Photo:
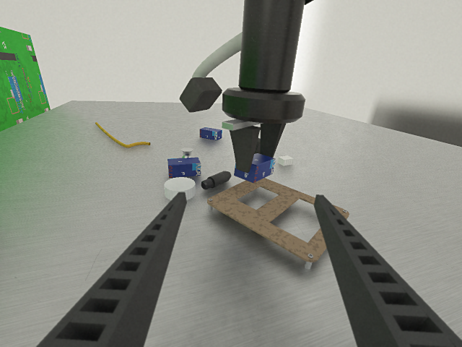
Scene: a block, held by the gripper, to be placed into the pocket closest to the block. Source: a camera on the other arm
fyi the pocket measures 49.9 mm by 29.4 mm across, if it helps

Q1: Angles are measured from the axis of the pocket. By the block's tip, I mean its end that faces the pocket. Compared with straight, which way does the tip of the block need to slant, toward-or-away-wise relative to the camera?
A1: Away from the camera
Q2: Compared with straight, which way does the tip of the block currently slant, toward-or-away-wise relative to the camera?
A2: Toward the camera
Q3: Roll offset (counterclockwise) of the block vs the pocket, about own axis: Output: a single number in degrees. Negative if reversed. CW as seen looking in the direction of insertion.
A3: 5
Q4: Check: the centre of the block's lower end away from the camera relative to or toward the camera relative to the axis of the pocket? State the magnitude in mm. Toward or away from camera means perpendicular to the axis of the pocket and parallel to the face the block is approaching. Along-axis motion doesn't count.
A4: Unclear from this view: somewhere between 2 mm toward and 9 mm away. I'd look again from closer, or from another side.
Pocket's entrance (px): (258, 196)
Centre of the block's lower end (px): (254, 175)
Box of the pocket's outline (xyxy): [235, 185, 279, 209]
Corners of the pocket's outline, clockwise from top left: (235, 198), (260, 185), (279, 193), (256, 209)
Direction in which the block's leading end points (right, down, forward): [-0.13, 0.93, 0.34]
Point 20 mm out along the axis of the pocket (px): (260, 181)
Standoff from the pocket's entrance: 24 mm
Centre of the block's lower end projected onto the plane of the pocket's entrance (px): (252, 192)
